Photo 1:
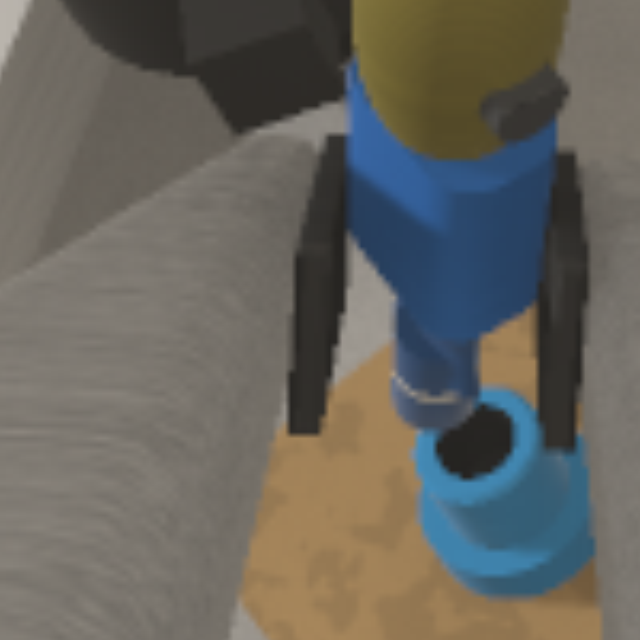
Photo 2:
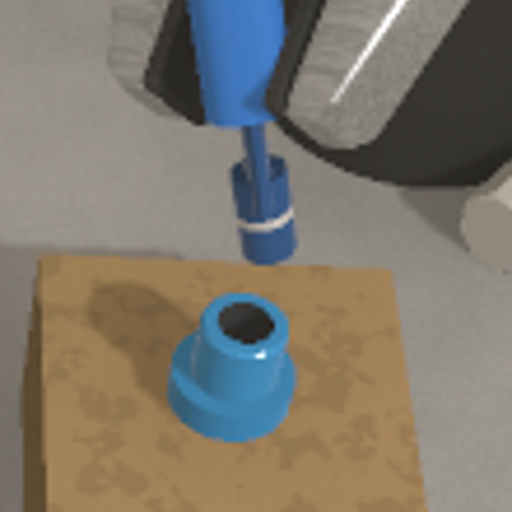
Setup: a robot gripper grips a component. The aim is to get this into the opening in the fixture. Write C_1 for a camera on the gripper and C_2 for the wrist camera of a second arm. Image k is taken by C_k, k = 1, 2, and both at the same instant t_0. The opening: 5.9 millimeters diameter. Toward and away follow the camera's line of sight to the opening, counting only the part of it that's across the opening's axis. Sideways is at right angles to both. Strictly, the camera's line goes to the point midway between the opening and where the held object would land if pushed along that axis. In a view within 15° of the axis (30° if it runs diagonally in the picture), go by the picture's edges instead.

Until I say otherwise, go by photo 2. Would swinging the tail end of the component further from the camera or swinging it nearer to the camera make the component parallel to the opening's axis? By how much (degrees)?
nearer, 9°
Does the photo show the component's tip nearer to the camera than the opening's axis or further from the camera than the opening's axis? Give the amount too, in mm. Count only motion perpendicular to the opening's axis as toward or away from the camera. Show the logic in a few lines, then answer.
Photo 2: lower end at [269, 250], opening at [245, 322]
Photo 1: lower end at [433, 396], opening at [475, 441]
Let g be the gap along the axis, d the offset away from photo 2's camera, and s the offset to the right in photo 2
s ≈ 0.6 mm
In photo 2 it looks 7.5 mm out along the axis: 0.71 g + 0.71 d = 7.5
In photo 1 it looks 3.9 mm out along the axis: 0.57 g - 0.81 d + 0.1 s = 3.9
Solving: g = 9.0 mm, d = 1.6 mm
Final answer: further, 1.6 mm
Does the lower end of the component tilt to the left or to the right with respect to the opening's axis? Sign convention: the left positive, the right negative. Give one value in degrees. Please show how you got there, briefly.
Lower end at [269, 250]
20 mm back along its center line: [244, 68]
If it were straight, that would be at [308, 92]
The difference has a component of 69.2 px to the left
At about 10.74 px/mm, that's 69.2 / 10.74 = 6.4 mm
Its tail end leans asin(6.4 / 20) = 19° that way, so its lower end points to the right
Final answer: -19
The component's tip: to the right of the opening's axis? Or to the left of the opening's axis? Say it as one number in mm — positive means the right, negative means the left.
0.6
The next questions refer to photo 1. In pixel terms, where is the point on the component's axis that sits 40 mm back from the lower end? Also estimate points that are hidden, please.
[458, 22]
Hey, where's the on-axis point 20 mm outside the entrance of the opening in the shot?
[377, 287]
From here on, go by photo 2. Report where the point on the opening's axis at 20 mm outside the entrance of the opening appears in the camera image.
[281, 175]
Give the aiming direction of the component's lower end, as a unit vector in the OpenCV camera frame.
[0.22, 0.71, 0.67]
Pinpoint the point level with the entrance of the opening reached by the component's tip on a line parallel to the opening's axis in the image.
[253, 313]
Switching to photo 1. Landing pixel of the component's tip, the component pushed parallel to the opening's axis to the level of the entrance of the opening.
[475, 462]
